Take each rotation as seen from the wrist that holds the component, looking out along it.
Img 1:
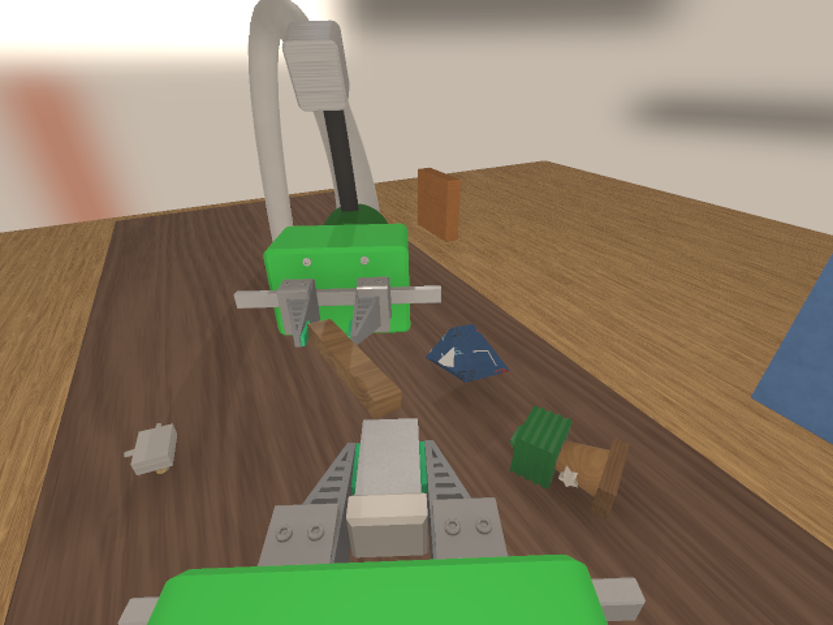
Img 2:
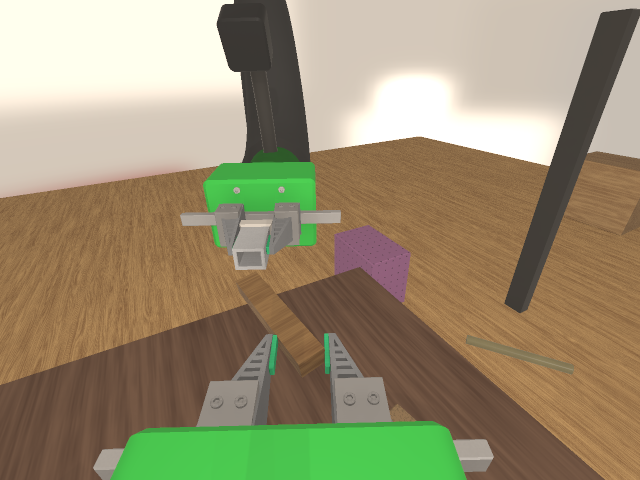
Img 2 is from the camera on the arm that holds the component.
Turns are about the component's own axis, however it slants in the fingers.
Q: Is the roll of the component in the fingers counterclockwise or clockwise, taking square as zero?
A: counterclockwise

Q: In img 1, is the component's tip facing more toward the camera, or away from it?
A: toward

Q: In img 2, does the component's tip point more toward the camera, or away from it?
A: away
